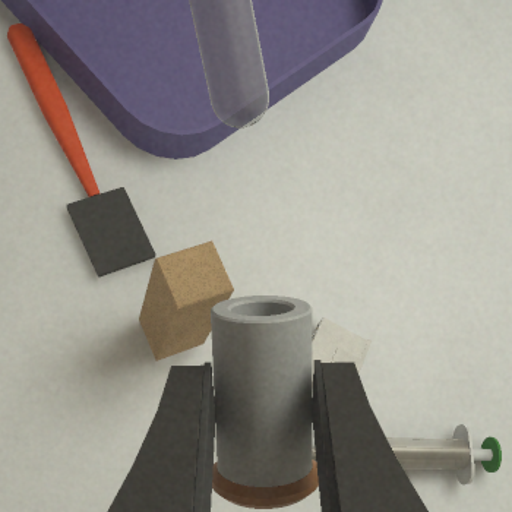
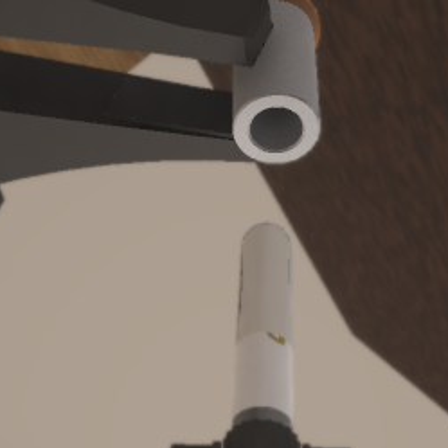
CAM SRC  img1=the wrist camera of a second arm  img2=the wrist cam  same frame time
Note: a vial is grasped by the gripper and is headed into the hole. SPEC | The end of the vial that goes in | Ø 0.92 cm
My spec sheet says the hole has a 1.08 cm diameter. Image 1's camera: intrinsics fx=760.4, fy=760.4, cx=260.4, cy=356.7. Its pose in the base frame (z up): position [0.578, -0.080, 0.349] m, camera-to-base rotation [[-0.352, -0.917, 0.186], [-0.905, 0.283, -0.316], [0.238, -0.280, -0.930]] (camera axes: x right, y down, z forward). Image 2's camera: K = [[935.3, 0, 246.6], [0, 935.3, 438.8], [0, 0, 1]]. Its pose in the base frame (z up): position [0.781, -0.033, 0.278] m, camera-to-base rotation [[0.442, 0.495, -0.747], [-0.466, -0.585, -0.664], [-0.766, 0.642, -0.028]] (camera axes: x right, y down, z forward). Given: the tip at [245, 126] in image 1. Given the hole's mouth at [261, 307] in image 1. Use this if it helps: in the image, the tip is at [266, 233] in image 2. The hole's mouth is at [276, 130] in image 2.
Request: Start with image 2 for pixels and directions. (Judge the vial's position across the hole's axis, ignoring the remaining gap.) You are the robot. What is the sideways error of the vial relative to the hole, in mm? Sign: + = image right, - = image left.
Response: -2.5 mm
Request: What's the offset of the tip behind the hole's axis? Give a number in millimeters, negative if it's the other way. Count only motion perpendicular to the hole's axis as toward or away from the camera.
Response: -1.7
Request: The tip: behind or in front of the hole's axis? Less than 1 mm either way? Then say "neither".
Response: in front
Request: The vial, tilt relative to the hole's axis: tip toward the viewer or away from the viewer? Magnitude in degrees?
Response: 10° away
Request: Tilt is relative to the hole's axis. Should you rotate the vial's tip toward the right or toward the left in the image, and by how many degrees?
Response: Toward the left, 2°
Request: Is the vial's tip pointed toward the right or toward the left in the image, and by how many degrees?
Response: Toward the right, 2°
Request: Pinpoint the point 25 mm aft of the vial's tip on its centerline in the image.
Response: [264, 323]
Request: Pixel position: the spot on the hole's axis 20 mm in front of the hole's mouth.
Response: [278, 200]
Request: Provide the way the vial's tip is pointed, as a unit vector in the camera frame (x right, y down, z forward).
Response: [0.03, -0.74, 0.67]
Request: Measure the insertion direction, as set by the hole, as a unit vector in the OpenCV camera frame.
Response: [-0.01, -0.85, 0.53]
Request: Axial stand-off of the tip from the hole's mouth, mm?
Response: 30.2 mm
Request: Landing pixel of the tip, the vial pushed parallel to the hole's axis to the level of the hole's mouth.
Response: [264, 124]
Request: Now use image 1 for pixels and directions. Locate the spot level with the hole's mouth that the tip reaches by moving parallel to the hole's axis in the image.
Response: [250, 310]
